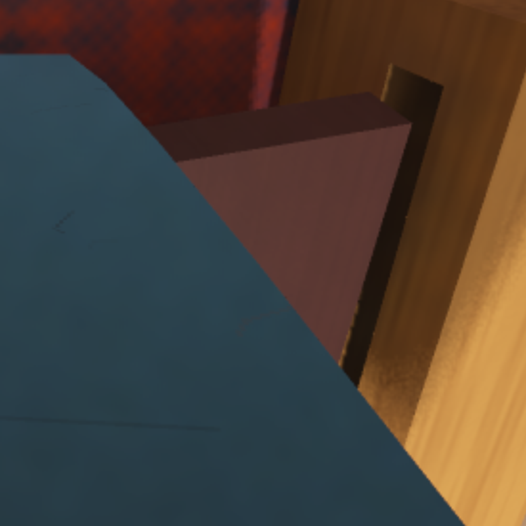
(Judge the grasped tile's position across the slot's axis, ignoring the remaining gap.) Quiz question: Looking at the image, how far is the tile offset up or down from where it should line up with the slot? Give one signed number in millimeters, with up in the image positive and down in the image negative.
-1.1 mm
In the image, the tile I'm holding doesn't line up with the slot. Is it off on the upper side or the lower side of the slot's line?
lower
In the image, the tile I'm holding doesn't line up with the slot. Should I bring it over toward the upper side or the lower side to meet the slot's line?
upper
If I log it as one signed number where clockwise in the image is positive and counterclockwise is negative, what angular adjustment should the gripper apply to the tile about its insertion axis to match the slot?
-7°
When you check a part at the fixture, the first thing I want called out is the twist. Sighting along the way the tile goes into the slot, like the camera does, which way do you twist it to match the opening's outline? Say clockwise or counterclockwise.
counterclockwise
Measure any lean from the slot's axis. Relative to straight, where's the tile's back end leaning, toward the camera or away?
It's leaning away from the camera.
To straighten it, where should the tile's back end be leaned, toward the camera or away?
It should be leaned toward the camera.
